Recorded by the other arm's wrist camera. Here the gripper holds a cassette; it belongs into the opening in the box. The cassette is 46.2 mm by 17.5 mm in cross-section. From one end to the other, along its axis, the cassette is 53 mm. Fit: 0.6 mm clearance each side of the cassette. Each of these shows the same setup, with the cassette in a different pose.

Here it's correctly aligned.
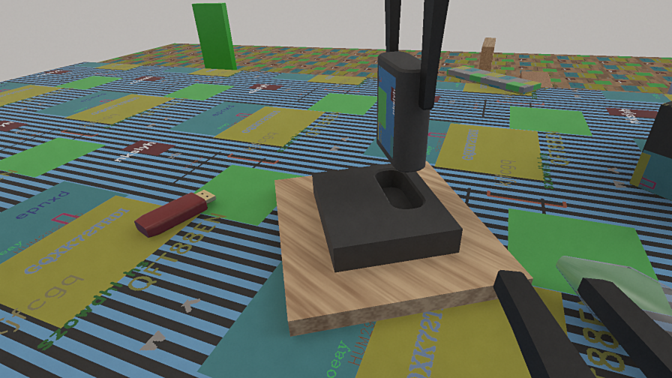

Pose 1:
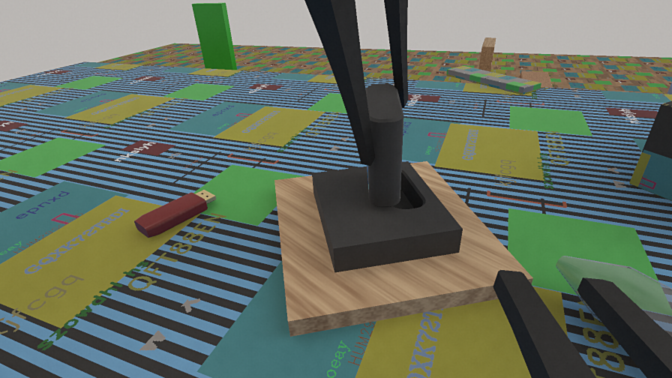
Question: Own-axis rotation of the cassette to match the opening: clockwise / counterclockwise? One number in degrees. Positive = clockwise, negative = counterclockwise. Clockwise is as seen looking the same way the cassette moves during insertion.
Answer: -13

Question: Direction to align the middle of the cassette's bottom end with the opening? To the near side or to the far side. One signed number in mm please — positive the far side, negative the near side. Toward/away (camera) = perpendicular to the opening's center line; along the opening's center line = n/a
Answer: 3.6

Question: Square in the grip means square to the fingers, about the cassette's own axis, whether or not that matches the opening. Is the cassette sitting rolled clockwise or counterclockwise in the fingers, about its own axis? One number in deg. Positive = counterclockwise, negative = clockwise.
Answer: 26

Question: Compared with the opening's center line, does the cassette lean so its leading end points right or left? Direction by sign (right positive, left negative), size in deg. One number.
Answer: 1
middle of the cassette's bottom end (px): [382, 183]
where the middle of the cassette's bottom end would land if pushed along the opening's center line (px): [382, 189]

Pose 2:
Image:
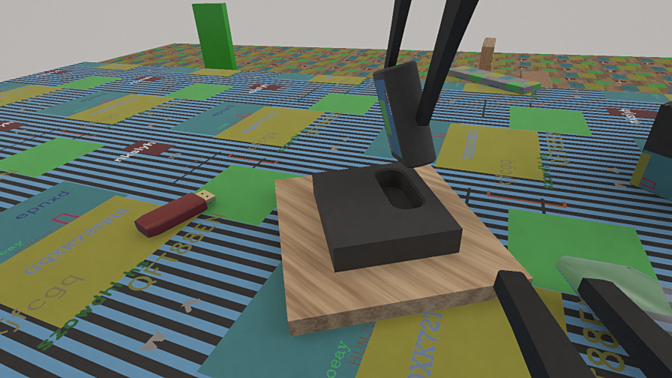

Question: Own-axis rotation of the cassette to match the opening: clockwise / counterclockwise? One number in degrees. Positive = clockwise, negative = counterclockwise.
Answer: -4

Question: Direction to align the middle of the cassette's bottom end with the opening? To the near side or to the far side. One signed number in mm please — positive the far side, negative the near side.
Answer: -2.7

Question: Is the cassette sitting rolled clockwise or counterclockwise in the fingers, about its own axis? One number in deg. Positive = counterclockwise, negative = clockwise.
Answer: 0

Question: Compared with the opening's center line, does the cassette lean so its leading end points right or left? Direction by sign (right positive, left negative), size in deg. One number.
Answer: 16
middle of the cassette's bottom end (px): [412, 158]
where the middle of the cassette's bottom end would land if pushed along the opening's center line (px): [411, 185]

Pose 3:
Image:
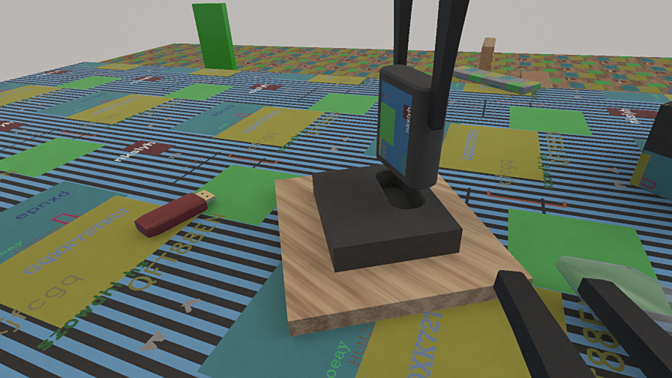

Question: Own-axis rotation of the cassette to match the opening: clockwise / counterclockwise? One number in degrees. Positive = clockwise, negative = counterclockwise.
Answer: 12

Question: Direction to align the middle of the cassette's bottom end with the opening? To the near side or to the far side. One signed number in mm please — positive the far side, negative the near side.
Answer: 7.8

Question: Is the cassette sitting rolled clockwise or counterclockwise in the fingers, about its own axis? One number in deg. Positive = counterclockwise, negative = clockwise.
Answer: 12

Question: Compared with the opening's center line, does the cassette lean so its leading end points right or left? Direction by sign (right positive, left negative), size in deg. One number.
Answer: -2
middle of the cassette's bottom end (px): [404, 169]
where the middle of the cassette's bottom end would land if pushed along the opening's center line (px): [403, 193]

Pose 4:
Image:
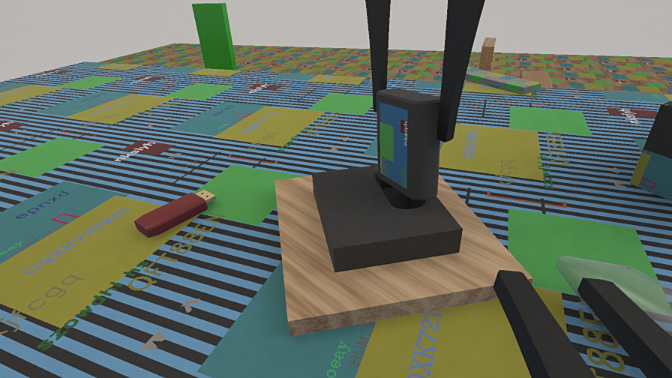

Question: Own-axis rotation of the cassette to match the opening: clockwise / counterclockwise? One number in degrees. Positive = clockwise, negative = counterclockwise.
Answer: 13

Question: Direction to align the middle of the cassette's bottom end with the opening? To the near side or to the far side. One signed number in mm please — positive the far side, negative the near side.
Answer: 4.5

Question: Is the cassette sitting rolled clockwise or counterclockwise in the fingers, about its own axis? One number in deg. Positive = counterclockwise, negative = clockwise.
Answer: -8

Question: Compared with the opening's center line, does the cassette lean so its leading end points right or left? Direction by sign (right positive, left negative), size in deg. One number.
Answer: 2
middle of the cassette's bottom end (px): [405, 185]
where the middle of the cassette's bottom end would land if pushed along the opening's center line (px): [405, 190]

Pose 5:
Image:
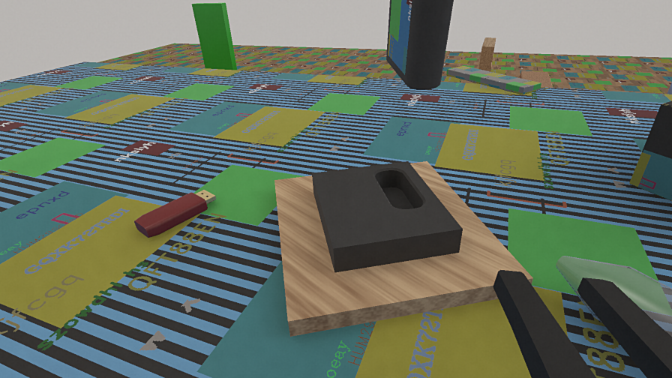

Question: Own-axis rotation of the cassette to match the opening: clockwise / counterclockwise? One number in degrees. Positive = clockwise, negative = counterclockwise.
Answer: -1

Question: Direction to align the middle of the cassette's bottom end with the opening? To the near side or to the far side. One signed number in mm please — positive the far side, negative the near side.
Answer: -3.9

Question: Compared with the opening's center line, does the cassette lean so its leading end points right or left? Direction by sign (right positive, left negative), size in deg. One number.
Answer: -3
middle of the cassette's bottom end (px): [411, 72]
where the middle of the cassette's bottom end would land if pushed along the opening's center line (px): [405, 183]

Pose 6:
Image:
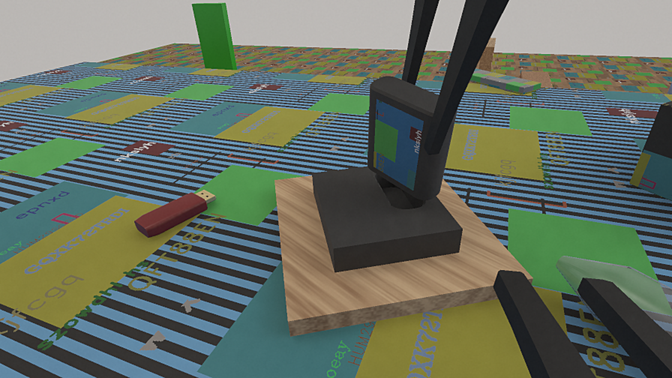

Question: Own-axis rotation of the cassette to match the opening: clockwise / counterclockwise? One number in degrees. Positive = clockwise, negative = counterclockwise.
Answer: 32

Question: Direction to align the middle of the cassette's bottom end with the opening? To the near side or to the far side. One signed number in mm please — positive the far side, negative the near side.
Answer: 8.5

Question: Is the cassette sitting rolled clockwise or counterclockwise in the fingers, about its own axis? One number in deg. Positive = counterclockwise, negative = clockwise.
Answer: 33

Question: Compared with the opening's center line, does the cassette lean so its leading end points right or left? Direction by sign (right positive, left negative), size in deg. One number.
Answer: -3
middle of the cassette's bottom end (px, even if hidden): [402, 177]
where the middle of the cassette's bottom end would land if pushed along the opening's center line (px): [401, 193]

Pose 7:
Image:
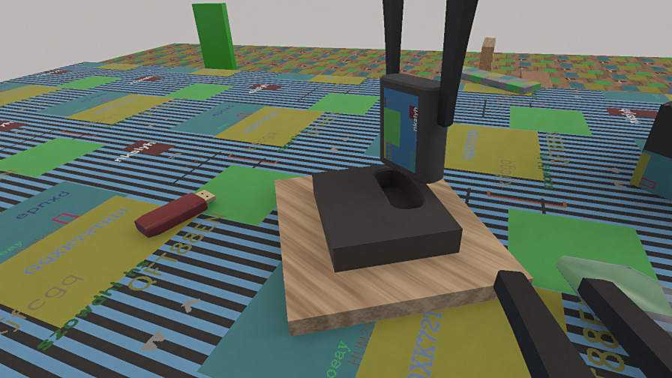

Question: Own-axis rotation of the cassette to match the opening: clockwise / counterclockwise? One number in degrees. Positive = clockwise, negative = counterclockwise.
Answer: 20

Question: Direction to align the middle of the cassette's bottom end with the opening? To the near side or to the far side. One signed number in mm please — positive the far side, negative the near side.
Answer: -6.4

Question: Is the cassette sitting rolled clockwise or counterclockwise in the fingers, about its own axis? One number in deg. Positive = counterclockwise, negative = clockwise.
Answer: 8

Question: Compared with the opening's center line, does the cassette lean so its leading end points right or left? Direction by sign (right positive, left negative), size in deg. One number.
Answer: 1
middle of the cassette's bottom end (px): [409, 169]
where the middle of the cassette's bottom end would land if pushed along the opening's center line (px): [409, 181]
